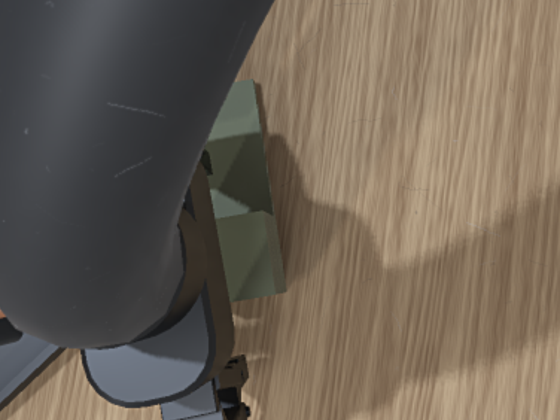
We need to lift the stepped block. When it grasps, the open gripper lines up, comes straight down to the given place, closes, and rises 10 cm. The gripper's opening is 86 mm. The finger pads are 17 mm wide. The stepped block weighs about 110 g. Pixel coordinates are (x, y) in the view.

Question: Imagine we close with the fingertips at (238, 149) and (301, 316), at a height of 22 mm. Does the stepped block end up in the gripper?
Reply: Yes.
